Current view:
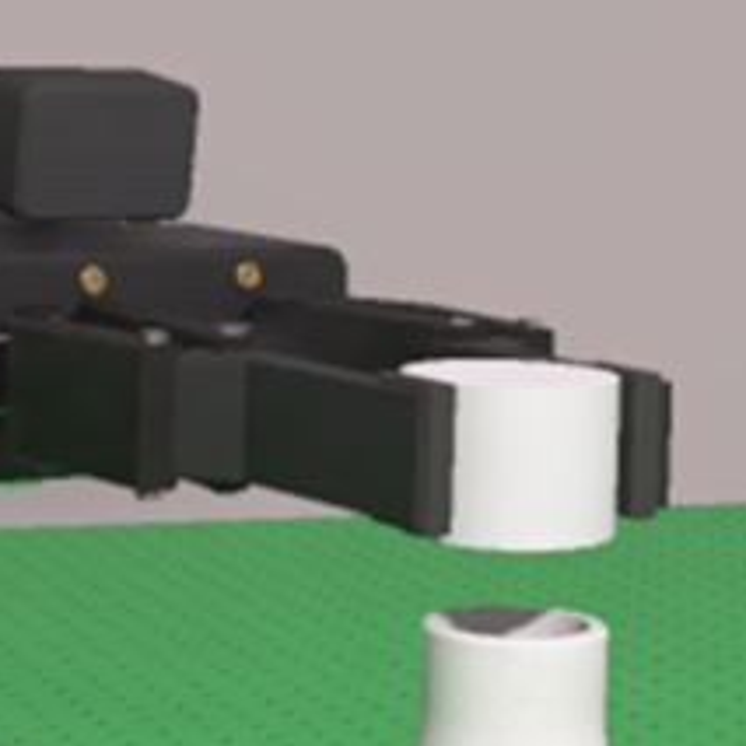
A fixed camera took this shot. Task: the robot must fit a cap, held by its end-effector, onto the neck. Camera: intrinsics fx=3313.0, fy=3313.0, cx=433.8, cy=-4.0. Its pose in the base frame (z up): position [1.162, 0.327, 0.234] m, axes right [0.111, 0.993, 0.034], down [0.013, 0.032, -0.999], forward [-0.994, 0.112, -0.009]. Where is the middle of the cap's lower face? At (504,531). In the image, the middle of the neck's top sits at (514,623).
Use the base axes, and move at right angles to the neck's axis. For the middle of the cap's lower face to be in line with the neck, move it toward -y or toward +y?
+y

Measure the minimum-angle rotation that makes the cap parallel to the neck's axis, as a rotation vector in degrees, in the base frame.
[0, 0, 0]

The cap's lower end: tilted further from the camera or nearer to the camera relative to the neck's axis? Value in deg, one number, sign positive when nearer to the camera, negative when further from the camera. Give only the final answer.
0

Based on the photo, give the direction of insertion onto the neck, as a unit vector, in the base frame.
[0.00, 0.00, -1.00]

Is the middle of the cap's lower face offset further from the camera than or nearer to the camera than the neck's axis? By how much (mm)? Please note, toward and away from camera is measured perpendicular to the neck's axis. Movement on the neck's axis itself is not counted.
Unclear from this view: probably between 7 mm nearer and 5 mm further. I'd look again from closer, or from another side.

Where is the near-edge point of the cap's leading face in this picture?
(503,550)

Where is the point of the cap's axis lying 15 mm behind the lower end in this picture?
(507,440)

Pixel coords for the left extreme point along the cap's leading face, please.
(396,527)

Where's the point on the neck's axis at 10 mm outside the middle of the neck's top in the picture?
(516,561)

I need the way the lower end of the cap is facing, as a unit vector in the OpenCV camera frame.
[-0.03, 1.00, 0.01]

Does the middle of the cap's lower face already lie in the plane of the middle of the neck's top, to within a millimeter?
no

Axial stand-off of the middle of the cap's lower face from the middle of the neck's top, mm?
14 mm

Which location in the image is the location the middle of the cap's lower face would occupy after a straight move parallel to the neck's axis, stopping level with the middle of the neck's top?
(501,618)
